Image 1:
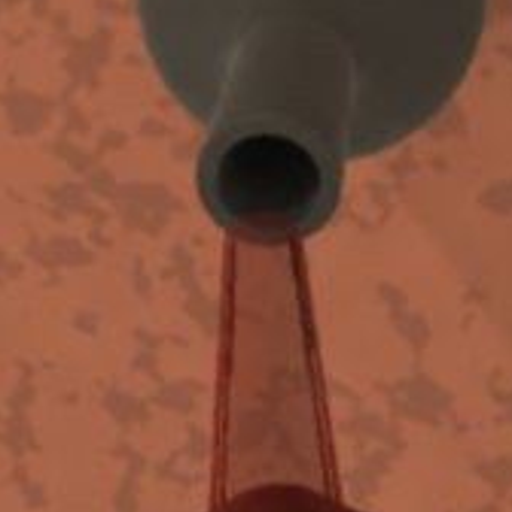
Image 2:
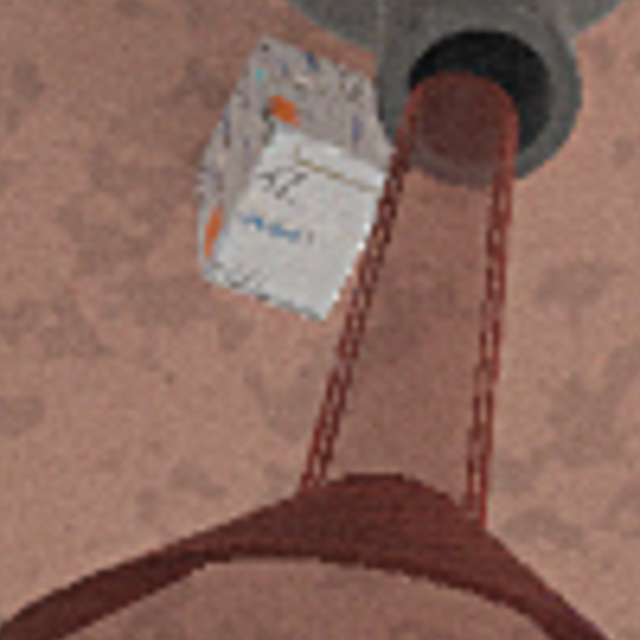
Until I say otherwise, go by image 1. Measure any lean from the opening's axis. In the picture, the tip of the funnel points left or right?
left
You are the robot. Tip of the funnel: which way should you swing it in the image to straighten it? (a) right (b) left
a
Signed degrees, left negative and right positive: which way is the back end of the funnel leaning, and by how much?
+6.8°
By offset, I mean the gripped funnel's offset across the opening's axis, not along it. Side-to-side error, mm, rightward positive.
1 mm
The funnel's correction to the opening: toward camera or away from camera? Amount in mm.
Toward camera, 3 mm.
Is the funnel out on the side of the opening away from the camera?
Yes
